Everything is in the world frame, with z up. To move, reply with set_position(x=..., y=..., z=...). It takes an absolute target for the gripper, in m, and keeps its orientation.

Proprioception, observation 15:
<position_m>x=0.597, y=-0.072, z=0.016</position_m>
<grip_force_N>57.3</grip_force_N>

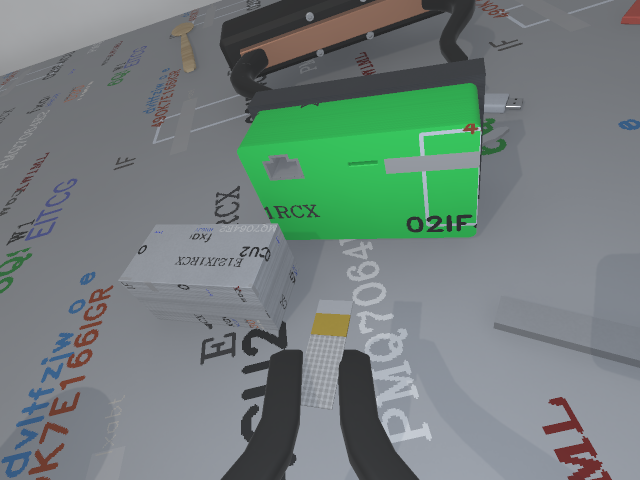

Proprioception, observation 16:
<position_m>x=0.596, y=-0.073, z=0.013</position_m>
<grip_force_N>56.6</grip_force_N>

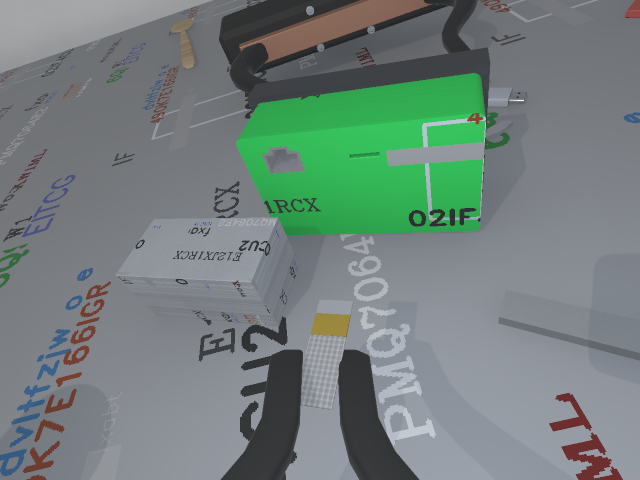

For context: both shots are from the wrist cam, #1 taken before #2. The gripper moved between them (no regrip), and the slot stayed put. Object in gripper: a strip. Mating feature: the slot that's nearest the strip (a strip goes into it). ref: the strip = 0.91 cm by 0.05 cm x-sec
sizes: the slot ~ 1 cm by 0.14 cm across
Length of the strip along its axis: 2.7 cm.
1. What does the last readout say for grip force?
56.6 N
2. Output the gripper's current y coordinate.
-0.073 m
